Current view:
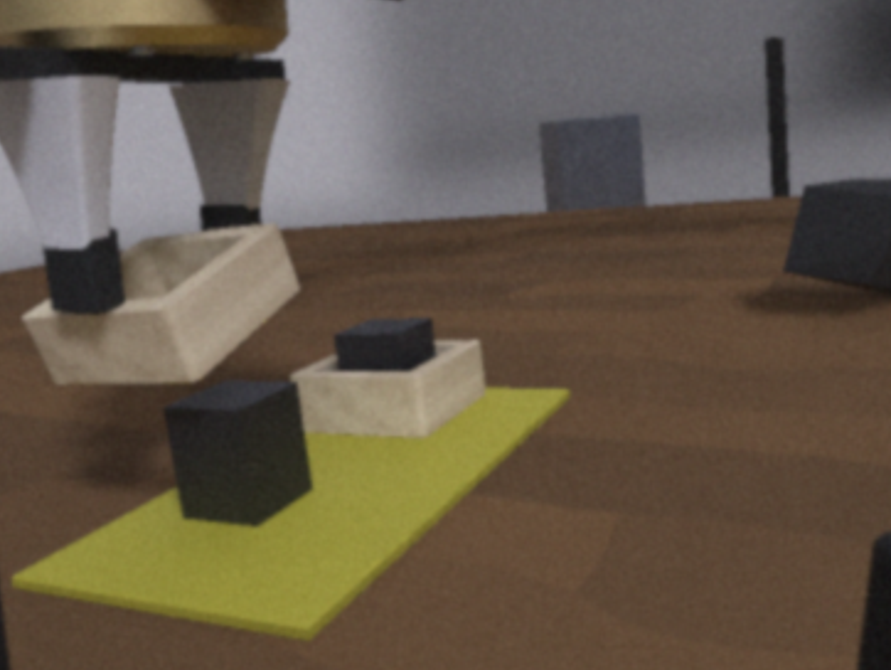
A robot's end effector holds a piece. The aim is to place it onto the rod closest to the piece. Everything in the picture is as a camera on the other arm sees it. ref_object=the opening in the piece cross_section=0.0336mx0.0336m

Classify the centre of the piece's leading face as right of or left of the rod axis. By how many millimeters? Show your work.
Lower end at (181, 334), rod at (231, 394)
Gap along the axis ≈ 14.8 mm
Pushed straight on, it lands at (191, 392)
Its miss has a component of 39.5 px left
Scale that way ≈ 4.21 px/mm
Offset = 39.5 / 4.21 = 9.4 mm
=> Left, 9.4 mm
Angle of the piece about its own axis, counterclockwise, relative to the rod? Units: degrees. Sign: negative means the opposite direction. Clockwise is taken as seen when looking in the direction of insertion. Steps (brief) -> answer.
Across its lower end, its midline runs from (120, 384) to (233, 292)
Matched to the rod, that would run from (119, 384) to (233, 292)
So it's rolled about 0°
=> 0
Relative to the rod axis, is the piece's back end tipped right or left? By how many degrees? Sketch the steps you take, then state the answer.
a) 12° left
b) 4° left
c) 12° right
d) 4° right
Lower end at (181, 334)
10 mm back along its center line: (166, 298)
If it were straight, that would be at (174, 294)
The difference has a component of 8.8 px left
At about 4.28 px/mm, that's 8.8 / 4.28 = 2.1 mm
Its back end leans asin(2.1 / 10) = 12° that way, so its lower end points right
=> a
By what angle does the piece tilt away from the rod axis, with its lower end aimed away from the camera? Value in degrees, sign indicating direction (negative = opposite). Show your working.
If it were straight, the piece would be seen about 81° from end-on
It's seen about 70° from end-on
Its back end leans 81 - 70 = 11° closer to the camera, so its lower end points farther from the camera
=> 11
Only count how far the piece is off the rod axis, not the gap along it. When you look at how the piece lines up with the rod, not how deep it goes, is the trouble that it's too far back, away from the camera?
Yes
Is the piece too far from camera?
Yes
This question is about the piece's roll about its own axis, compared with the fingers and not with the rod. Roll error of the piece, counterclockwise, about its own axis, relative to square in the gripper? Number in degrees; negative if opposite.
0
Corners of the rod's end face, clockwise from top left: (162, 407), (225, 380), (297, 382), (239, 409)
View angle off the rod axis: 77°
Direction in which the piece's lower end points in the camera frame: [0.26, 0.88, 0.41]
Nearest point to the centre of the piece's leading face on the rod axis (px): (222, 334)
